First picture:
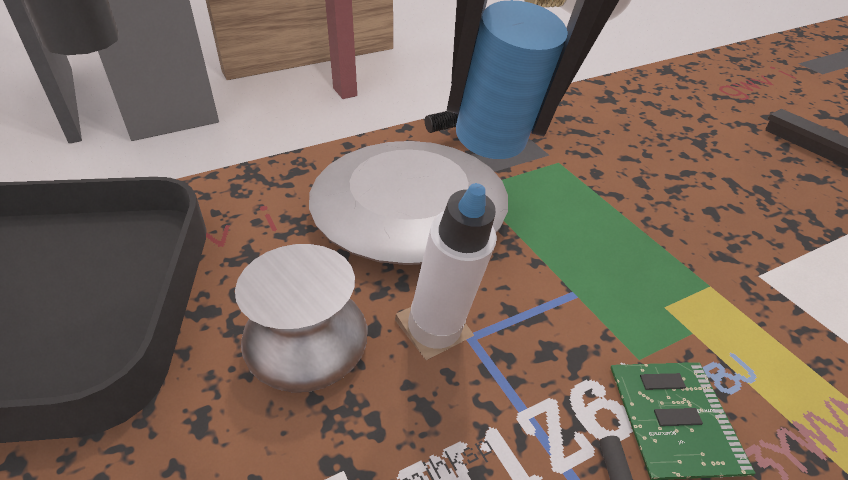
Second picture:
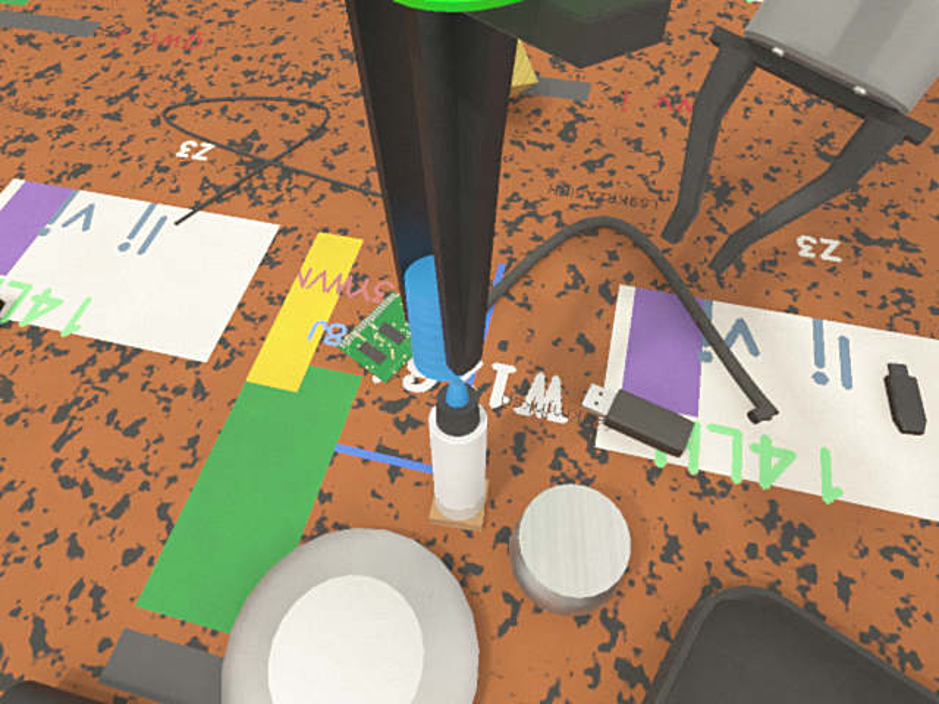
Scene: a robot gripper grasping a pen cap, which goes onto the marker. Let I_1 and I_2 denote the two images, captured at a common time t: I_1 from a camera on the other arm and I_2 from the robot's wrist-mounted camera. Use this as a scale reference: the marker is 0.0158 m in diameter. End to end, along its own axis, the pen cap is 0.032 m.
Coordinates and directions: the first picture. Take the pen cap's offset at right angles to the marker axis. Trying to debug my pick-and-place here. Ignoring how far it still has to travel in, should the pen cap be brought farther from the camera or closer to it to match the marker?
Closer
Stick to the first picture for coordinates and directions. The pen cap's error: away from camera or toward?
Away from the camera.
